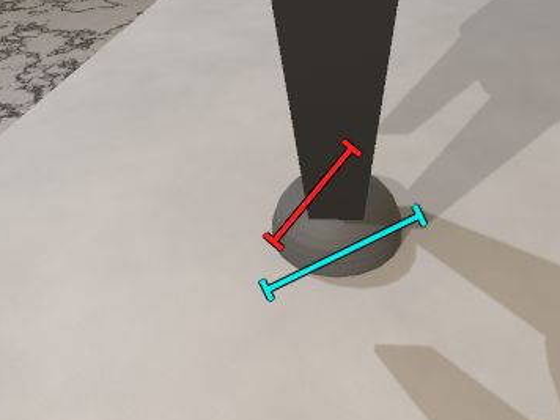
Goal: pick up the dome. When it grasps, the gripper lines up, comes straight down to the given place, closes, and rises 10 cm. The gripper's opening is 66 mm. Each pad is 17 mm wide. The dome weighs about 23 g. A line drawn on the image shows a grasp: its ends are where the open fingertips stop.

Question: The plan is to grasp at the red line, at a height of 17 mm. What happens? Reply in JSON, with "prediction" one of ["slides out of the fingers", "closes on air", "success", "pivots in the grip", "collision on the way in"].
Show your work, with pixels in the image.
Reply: Open fingertips: (273, 241) and (351, 147)
Way in: clear.
The fingers overlap it by 9 mm from their tips.
They meet a corner or a slope.
That's too steep for friction to hold.
Answer: {"prediction": "slides out of the fingers"}
